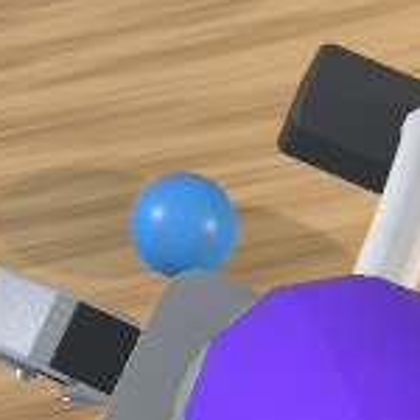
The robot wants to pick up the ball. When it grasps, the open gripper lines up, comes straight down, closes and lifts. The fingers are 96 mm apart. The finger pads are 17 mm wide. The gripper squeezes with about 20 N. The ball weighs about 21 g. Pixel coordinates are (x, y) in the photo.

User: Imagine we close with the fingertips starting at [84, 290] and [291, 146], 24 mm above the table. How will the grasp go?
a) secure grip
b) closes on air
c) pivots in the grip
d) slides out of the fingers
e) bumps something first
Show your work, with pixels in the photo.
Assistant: Way in: clear.
The fingers overlap it by 16 mm from their tips.
Width at the pads: 39 mm
Once gripped, the pads press on it about 10° from head-on.
Weight: about 21 g
Center of mass: [182, 225], 1 mm horizontally from the middle of where it's gripped
The pads can hold that.
Answer: a
